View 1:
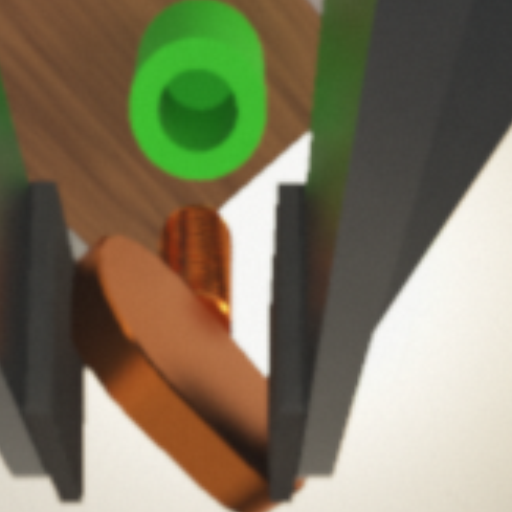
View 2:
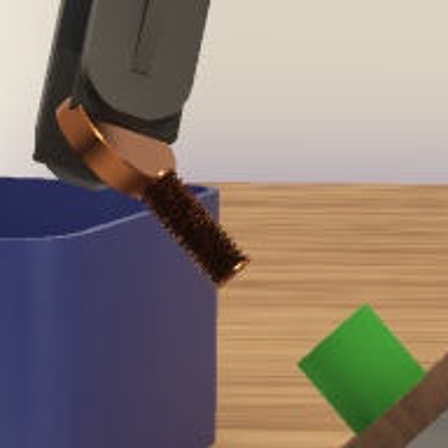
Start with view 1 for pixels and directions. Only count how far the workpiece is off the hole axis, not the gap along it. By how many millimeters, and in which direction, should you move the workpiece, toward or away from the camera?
7.0 mm toward the camera
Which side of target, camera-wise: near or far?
Far.
